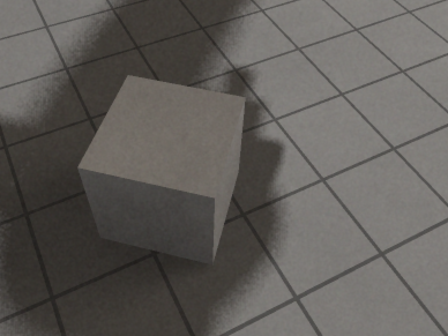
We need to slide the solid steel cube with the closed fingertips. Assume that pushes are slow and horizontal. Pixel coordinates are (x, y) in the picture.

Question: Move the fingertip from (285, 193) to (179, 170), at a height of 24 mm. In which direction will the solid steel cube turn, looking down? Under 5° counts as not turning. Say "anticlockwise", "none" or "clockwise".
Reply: none
